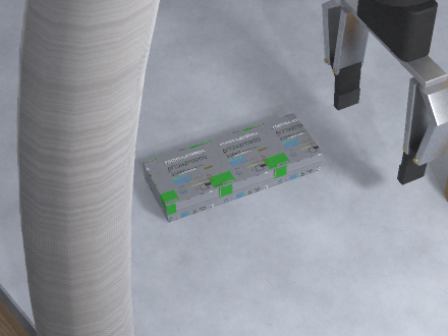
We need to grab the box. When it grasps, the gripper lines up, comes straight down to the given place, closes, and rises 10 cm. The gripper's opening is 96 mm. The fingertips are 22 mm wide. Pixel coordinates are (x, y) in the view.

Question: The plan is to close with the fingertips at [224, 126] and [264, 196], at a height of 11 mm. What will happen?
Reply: It's held firmly, and lifts cleanly.
